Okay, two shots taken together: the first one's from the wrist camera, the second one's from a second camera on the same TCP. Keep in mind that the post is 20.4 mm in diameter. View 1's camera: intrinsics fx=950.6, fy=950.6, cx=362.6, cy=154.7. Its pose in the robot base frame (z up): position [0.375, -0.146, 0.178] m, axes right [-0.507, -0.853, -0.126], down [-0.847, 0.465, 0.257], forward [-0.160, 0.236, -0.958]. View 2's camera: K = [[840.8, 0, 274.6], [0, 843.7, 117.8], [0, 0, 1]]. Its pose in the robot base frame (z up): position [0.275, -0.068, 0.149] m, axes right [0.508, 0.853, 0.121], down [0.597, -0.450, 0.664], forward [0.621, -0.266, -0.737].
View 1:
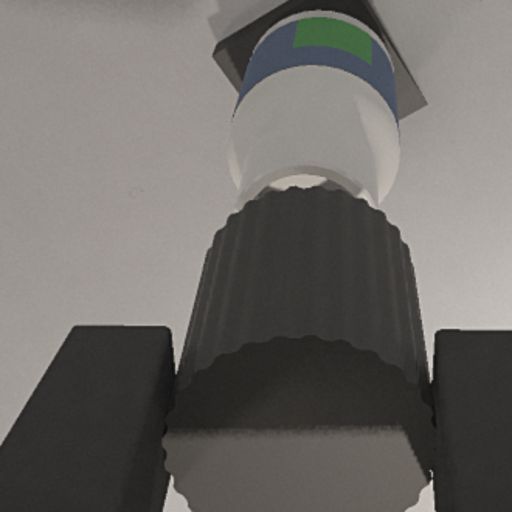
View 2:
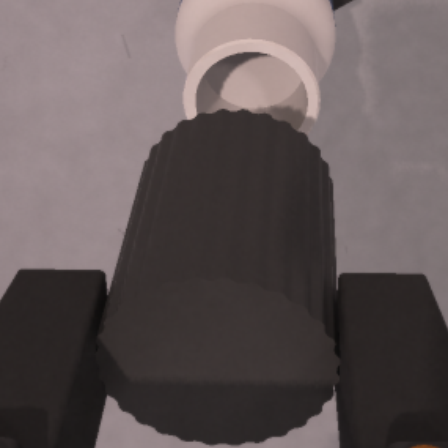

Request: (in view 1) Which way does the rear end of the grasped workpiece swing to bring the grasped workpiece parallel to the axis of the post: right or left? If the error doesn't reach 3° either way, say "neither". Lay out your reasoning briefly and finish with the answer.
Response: Leading end at x=309, y=280
20 mm back along its center line: x=304, y=384
If it were straight, that would be at x=299, y=392
The difference has a component of 4.3 px right
At about 9.89 px/mm, that's 4.3 / 9.89 = 0.4 mm
Its rear end leans asin(0.4 / 20) = 1° that way, so its leading end points left
=> neither

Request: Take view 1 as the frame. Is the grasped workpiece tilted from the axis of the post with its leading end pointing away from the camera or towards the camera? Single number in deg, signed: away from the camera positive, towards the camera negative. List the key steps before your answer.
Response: If it were straight, the grasped workpiece would be seen about 34° from end-on
It's seen about 31° from end-on
Its rear end leans 34 - 31 = 3° towards the camera, so its leading end points away from the camera
=> 3

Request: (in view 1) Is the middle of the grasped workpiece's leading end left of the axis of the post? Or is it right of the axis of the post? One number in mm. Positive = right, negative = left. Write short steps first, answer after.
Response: Leading end at x=309, y=280, post at x=305, y=228
Gap along the axis ≈ 17.5 mm
Pushed straight on, it lands at x=315, y=207
Its miss has a component of 8.0 px right
Scale that way ≈ 7.28 px/mm
Offset = 8.0 / 7.28 = 1.1 mm
=> 1.1

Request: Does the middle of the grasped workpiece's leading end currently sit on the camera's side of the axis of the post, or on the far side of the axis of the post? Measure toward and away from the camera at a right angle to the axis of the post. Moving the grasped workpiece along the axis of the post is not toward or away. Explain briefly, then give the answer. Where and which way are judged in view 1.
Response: View 1: leading end at x=309, y=280, post at x=305, y=228
View 2: leading end at x=237, y=189, post at x=251, y=103
Let g be the gap along the axis, d the offset away from view 1's camera, and s the offset to the right in view 1
s ≈ 1.1 mm
In view 1 it looks 6.2 mm out along the axis: 0.52 g + 0.85 d - 0.01 s = 6.2
In view 2 it looks 11.5 mm out along the axis: 0.49 g - 0.87 d - 0.04 s = 11.5
Solving: g = 17.5 mm, d = -3.4 mm
=> Camera's side
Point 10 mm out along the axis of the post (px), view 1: x=301, y=268
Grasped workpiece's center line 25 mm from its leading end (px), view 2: x=220, y=333
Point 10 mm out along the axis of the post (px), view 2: x=249, y=138
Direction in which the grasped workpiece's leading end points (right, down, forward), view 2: [0.03, -0.55, 0.84]
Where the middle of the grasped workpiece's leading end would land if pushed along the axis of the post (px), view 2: x=242, y=122
